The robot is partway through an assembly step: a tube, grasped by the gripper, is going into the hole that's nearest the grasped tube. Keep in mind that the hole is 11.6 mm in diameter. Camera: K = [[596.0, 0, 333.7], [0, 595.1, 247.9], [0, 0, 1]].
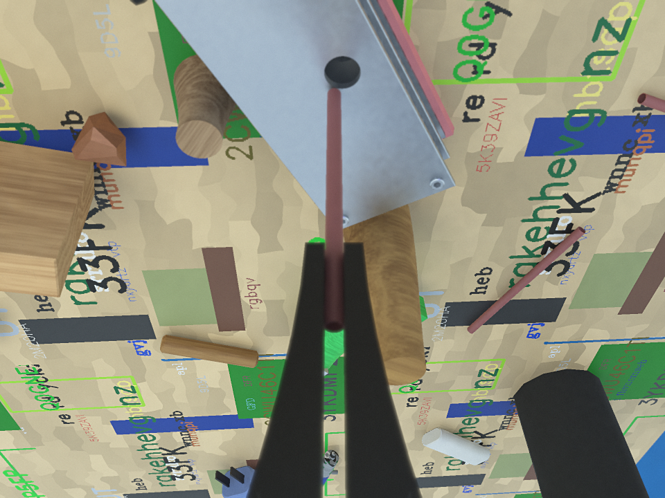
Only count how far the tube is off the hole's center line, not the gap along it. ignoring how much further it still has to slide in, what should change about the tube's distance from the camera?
make it closer
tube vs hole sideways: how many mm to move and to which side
3 mm, right
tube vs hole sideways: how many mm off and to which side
3 mm, left
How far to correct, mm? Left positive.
-3 mm
